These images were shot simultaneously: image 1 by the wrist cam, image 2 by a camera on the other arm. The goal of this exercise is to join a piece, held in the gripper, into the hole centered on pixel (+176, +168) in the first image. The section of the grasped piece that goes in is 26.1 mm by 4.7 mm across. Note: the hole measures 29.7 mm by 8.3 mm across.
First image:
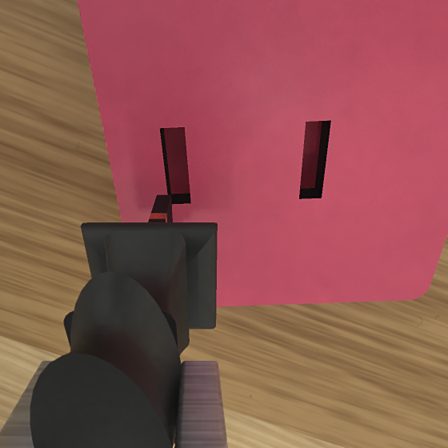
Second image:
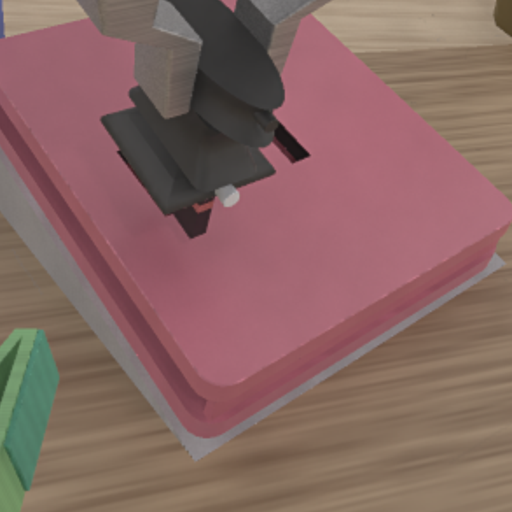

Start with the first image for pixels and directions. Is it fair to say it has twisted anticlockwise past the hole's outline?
No
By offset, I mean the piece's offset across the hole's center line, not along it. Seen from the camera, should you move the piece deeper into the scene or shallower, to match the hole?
Shallower
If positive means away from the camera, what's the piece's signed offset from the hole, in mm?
+19 mm
